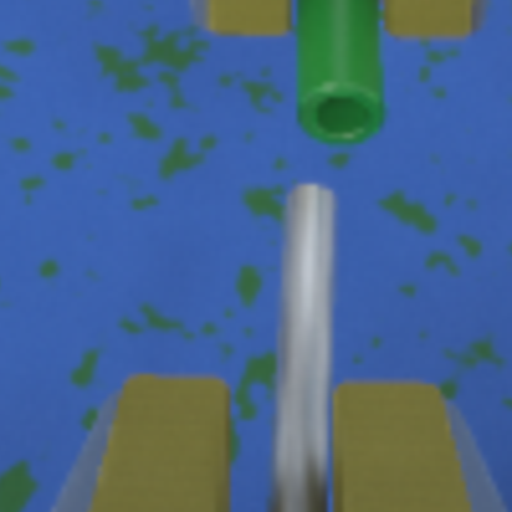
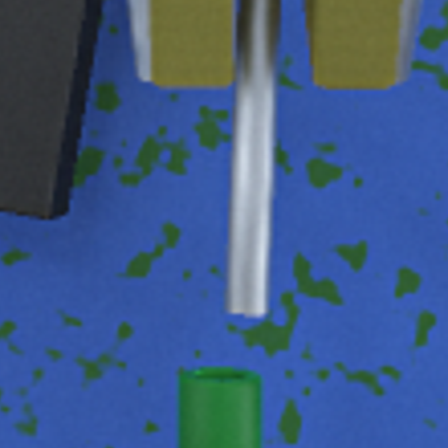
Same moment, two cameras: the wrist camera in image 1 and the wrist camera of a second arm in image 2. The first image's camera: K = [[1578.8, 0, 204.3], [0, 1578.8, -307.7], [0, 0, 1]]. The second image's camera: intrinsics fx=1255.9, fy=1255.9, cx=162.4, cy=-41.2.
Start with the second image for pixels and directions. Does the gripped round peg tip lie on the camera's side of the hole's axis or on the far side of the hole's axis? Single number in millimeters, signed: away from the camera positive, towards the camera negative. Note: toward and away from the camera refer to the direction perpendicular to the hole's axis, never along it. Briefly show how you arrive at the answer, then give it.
The second image: tip at (246, 311), hole at (220, 374)
The first image: tip at (311, 201), hole at (341, 117)
Let g be the gap along the axis, d the offset away from the second image's camera, and s the offset to the right in the second image
s ≈ 2.9 mm
In the second image it looks 6.8 mm out along the axis: 0.98 g + 0.19 d = 6.8
In the first image it looks 8.1 mm out along the axis: 0.73 g + 0.68 d - 0.04 s = 8.1
Solving: g = 5.8 mm, d = 5.9 mm
So: 5.9
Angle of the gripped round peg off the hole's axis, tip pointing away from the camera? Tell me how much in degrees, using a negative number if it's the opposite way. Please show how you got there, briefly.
If it were straight, the gripped round peg would be seen about 82° from end-on
It's seen about 81° from end-on
Its rear end leans 82 - 81 = 1° towards the camera, so its tip points away from the camera
So: 1
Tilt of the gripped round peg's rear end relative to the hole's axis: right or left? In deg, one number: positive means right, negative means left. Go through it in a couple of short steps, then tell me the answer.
Tip at (246, 311)
30 mm back along its center line: (257, 45)
If it were straight, that would be at (246, 45)
The difference has a component of 11.7 px right
At about 8.64 px/mm, that's 11.7 / 8.64 = 1.4 mm
Its rear end leans asin(1.4 / 30) = 3° that way, so its tip points left
So: 3
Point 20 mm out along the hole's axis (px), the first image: (346, 285)
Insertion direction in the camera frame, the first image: [0.05, -0.53, 0.85]
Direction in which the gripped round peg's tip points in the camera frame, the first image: [0.09, -0.52, 0.85]
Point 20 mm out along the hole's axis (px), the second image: (220, 186)
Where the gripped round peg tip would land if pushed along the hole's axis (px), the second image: (246, 364)
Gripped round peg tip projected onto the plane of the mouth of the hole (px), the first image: (310, 156)
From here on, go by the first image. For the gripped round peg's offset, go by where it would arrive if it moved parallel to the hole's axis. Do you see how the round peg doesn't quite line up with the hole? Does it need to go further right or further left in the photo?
It needs to go further right.
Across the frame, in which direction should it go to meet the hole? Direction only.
right
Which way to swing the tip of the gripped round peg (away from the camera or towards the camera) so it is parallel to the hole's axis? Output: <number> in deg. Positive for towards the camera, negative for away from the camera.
0
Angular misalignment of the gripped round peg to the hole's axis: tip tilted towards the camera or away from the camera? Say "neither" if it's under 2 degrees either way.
neither
